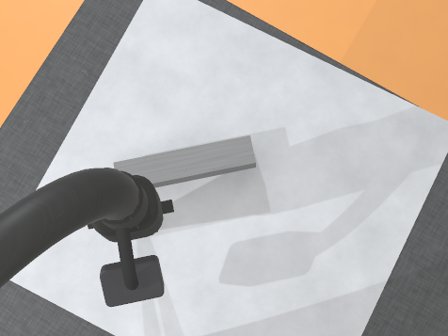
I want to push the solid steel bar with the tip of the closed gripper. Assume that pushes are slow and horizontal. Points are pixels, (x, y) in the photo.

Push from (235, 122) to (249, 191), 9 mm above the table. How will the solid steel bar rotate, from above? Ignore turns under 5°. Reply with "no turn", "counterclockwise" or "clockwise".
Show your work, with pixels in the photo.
In the photo, it goes mostly down.
The center of mass is at (185, 165).
The push's line passes right of the center of mass.
Pushing down, right of the center of mass, turns it clockwise.
Answer: clockwise
